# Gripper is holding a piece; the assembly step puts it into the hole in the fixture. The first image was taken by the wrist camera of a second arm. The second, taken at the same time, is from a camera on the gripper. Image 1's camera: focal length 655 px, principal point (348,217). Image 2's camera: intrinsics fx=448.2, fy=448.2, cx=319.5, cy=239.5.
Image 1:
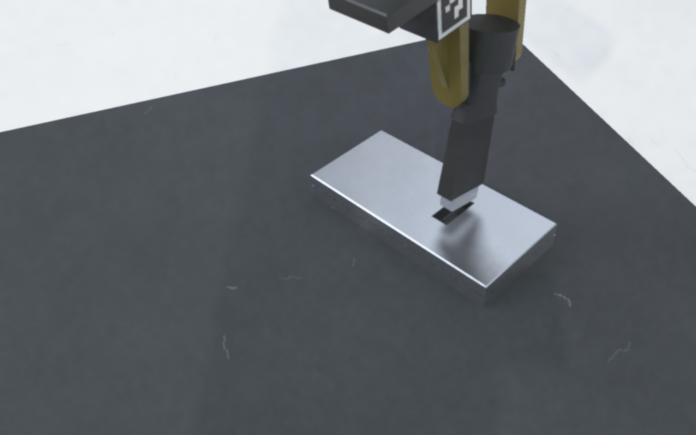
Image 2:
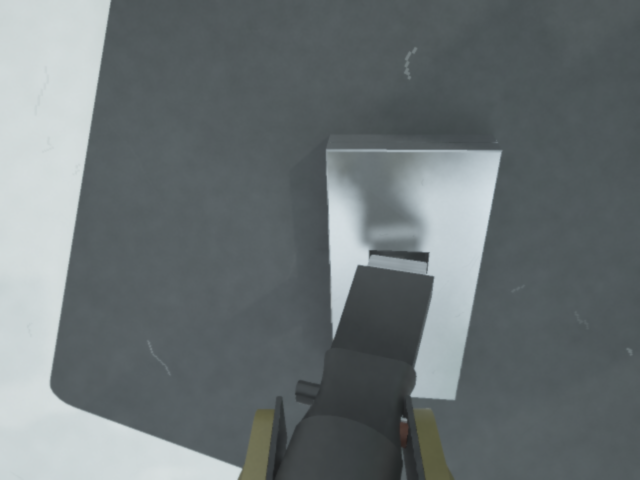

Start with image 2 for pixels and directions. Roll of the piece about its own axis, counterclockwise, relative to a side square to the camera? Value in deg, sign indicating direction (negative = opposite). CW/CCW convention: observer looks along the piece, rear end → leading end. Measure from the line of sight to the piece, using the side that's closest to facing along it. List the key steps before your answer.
Across its leading end, its midline runs from (372,263) to (425,270)
Square to the camera, that would run from (372,259) to (424,274)
So it's rolled about 9° counterclockwise
Answer: +9

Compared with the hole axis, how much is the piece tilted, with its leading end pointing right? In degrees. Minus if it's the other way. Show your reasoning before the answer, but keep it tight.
Leading end at (398,266)
50 mm back along its center line: (358,408)
If it were straight, that would be at (405,414)
The difference has a component of 47.2 px left
At about 4.97 px/mm, that's 47.2 / 4.97 = 9.5 mm
Its rear end leans asin(9.5 / 50) = 11° that way, so its leading end points right
Answer: +11

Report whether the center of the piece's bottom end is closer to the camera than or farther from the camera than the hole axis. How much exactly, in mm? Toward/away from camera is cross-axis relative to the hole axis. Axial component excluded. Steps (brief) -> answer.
Image 2: leading end at (398,266), hole at (398,262)
Image 1: leading end at (458,201), hole at (453,209)
Let g be the gap along the axis, d the offset away from image 2's camera, and s the offset to the right in image 2
s ≈ -0.1 mm
In image 2 it looks 1.4 mm out along the axis: 0.58 g + 0.81 d = 1.4
In image 1 it looks 1.9 mm across the axis (right is positive): -0.84 d - 0.54 s = 1.9
Solving: g = 5.5 mm, d = -2.2 mm
Answer: Closer, 2.2 mm
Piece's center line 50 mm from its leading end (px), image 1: (478,87)
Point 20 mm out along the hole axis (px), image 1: (454,172)
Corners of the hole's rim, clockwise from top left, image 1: (432,216), (459,195), (473,203), (446,224)
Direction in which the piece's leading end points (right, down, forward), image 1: [-0.05, 0.82, 0.57]
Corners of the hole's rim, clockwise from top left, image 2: (370,251), (428,253), (426,272), (369,270)
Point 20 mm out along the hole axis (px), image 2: (400,305)
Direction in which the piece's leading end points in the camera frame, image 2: [0.30, -0.54, 0.79]
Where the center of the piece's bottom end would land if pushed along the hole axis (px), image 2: (397,256)
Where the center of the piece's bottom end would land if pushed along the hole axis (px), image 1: (457,211)
